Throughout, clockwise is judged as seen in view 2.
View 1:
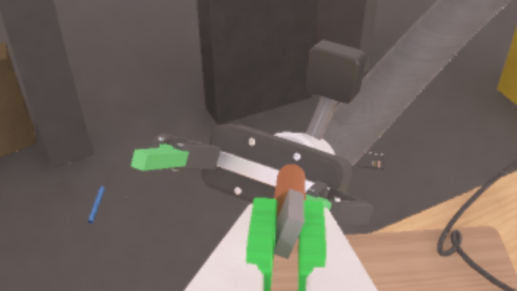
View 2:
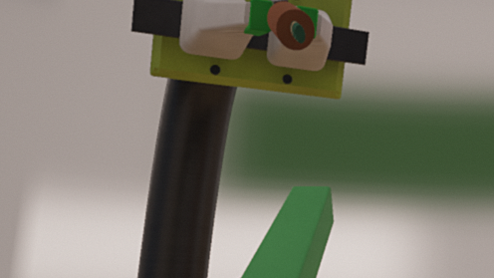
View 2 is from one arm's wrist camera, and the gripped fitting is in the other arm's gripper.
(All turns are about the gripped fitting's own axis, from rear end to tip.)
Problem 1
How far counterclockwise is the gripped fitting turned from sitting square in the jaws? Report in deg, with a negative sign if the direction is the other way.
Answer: 18
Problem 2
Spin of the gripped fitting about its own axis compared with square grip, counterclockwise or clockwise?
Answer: counterclockwise
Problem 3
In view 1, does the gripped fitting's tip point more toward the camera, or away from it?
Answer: away
